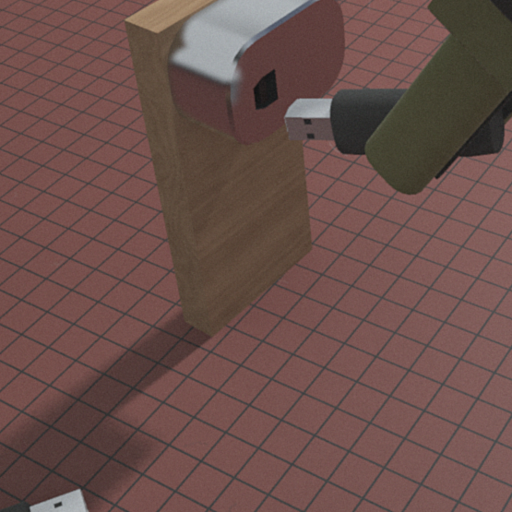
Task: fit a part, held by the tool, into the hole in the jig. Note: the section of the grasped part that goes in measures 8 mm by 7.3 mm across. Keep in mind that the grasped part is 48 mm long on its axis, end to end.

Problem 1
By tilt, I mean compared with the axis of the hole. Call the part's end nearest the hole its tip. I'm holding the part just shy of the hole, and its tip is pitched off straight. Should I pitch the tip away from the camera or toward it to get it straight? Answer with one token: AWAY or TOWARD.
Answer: AWAY
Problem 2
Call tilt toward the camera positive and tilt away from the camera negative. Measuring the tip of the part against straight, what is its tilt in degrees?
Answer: +5°
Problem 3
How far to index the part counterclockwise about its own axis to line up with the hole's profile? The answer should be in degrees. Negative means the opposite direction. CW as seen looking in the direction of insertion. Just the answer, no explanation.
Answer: 7
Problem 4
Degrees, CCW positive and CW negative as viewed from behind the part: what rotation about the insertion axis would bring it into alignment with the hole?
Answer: 7°
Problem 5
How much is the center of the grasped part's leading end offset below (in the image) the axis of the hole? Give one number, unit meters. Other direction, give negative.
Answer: 0.004
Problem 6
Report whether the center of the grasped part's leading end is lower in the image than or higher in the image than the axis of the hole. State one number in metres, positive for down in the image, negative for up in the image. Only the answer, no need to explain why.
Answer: 0.004
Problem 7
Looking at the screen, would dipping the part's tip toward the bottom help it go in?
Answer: No
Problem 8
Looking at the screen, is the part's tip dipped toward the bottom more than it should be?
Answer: Yes
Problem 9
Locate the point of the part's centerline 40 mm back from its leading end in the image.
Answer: (460, 122)
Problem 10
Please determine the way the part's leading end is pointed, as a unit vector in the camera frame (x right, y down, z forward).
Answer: [-0.92, -0.03, 0.39]
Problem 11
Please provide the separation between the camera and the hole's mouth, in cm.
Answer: 25.6 cm
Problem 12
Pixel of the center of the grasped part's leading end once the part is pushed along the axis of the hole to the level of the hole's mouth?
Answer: (258, 107)
